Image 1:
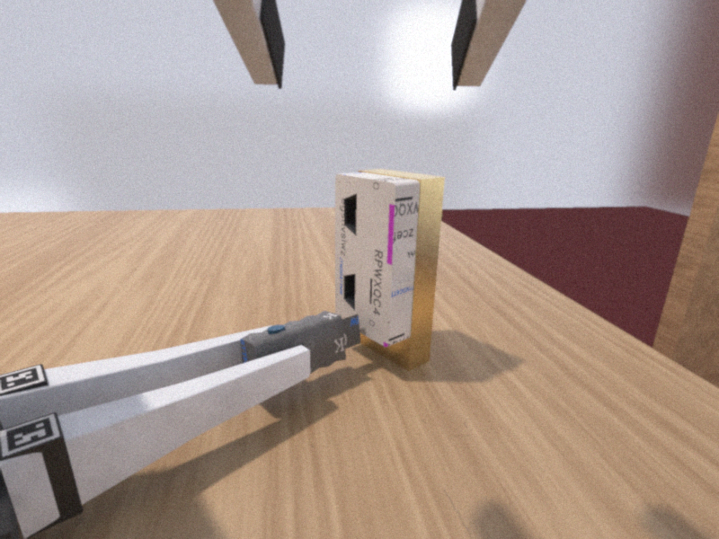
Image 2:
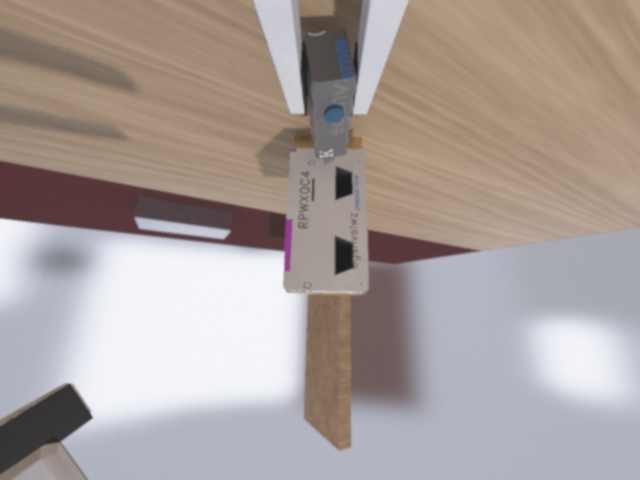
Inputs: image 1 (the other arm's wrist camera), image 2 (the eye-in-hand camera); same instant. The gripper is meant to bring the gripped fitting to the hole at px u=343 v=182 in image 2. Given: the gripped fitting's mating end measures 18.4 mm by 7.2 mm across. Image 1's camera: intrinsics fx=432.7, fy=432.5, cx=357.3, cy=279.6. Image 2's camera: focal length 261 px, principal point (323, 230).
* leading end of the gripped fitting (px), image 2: (327, 152)
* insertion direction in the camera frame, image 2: [0.01, 0.26, 0.97]
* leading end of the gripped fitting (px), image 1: (356, 327)
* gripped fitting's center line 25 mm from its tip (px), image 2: (328, 127)
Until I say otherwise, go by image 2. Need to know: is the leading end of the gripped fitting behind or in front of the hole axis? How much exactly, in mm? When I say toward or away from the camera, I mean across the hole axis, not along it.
19.5 mm behind
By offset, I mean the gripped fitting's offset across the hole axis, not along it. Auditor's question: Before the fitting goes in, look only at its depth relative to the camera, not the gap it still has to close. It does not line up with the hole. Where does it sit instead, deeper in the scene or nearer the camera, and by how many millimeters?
Deeper in the scene, 19.5 mm
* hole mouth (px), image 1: (349, 289)
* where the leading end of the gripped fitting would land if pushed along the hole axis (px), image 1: (360, 325)
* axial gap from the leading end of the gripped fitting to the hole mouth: 3.2 mm
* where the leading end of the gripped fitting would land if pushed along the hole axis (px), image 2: (327, 154)
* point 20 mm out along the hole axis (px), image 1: (322, 297)
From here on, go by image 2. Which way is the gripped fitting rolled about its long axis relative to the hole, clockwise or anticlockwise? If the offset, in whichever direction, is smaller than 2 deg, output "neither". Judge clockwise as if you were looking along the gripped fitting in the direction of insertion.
anticlockwise
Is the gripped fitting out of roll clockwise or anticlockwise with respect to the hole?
anticlockwise
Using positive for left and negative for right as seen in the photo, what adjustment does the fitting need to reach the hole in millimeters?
-12.0 mm
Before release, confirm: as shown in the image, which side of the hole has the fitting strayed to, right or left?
Left
